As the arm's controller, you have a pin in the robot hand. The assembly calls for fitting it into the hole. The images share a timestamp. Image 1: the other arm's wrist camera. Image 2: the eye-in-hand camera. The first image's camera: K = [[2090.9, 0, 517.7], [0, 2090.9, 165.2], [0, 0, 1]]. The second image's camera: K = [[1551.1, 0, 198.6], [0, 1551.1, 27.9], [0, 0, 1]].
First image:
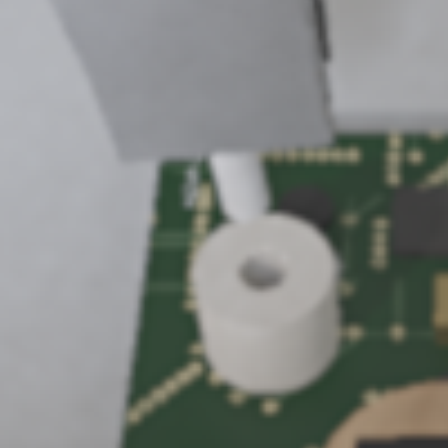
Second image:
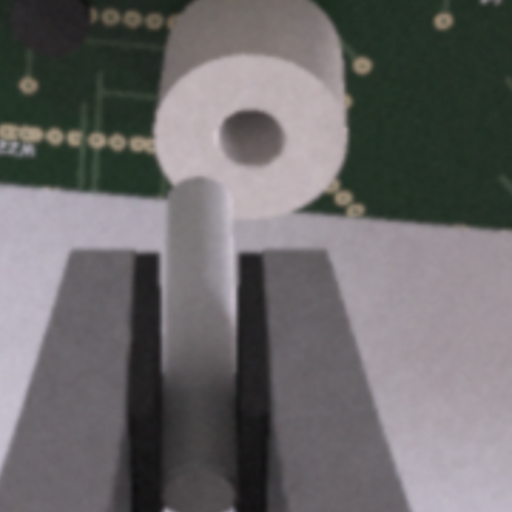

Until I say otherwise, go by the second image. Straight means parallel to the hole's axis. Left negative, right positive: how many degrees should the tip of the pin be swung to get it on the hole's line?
3°
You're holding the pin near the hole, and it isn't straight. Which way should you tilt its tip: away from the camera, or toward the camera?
away
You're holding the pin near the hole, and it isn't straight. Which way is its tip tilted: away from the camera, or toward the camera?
toward
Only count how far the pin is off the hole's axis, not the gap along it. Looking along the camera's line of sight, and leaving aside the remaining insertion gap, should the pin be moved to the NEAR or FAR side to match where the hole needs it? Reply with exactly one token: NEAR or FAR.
NEAR
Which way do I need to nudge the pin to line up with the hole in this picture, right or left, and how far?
Right, 4.0 mm
